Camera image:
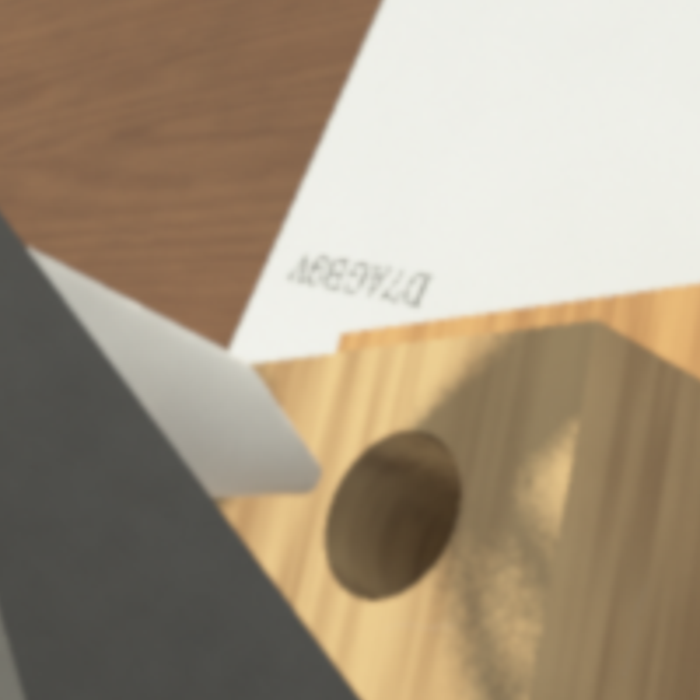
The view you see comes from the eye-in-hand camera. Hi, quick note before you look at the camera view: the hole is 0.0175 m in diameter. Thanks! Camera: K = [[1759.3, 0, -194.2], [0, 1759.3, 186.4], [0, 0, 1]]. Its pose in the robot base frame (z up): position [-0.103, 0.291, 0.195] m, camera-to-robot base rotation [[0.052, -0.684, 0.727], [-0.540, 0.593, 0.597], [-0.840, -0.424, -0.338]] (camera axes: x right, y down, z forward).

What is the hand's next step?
It's lined up and straight, so slide it straight in.

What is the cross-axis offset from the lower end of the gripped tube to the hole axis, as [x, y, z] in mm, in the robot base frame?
[0.6, 0.1, 0.0]

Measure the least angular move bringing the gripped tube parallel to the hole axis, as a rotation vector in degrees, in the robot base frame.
[0, 0, 0]

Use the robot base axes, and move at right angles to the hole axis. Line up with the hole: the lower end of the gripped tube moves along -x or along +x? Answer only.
+x

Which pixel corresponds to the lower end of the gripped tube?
(308, 477)

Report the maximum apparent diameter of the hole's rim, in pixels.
180

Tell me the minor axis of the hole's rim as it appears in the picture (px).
125

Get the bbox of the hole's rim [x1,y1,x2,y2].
[324, 429, 461, 601]

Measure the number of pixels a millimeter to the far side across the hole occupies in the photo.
7.2

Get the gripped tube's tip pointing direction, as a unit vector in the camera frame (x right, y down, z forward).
[0.84, 0.43, 0.34]

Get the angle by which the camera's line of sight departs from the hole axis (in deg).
49

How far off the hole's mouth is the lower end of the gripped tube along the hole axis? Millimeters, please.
10.9 mm

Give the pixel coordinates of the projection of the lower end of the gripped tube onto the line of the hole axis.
(306, 472)

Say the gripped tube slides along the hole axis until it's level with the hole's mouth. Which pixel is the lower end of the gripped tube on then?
(392, 518)

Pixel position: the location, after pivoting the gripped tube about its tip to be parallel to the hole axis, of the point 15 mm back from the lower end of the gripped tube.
(186, 417)

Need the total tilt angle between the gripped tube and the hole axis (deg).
0
